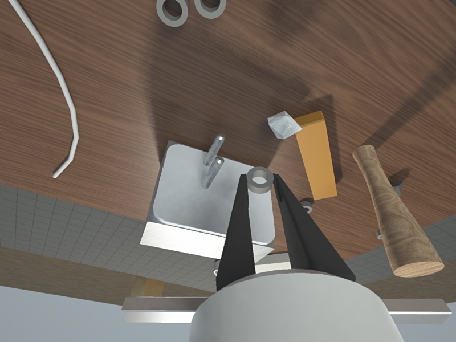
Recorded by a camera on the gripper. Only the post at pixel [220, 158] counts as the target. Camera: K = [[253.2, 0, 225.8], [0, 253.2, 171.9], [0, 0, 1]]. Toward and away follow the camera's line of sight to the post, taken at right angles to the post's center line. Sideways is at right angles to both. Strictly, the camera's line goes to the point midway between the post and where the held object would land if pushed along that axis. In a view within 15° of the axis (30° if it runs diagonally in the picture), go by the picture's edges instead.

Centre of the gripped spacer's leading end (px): (259, 183)
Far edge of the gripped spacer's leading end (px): (263, 174)
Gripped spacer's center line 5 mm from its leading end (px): (259, 178)
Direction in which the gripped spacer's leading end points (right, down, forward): [0.02, 0.63, 0.78]
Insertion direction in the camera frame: [-0.39, 0.60, 0.71]
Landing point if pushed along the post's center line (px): (254, 188)
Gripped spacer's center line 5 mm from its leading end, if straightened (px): (262, 179)

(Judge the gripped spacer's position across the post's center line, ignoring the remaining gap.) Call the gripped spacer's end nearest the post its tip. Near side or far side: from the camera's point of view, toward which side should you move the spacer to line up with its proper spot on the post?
Far side

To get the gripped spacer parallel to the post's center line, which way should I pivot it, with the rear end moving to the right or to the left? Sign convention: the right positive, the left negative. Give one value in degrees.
20

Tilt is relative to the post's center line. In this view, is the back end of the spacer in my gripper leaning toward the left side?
Yes

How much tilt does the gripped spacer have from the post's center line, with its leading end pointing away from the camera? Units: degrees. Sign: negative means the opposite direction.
13
